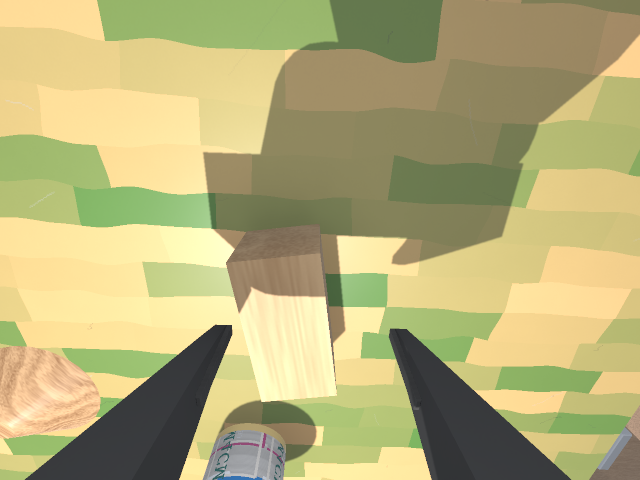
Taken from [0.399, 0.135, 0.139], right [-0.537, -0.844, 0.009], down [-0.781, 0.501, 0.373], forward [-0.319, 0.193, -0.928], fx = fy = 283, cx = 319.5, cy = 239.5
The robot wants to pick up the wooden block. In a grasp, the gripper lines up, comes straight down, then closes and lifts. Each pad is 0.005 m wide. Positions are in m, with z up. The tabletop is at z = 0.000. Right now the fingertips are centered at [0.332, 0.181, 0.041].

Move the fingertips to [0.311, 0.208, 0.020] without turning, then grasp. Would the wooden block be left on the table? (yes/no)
no

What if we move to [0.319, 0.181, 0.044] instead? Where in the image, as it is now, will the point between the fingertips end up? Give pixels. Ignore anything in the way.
[327, 355]

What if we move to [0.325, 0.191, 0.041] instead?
[300, 352]

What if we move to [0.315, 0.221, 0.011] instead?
[271, 346]
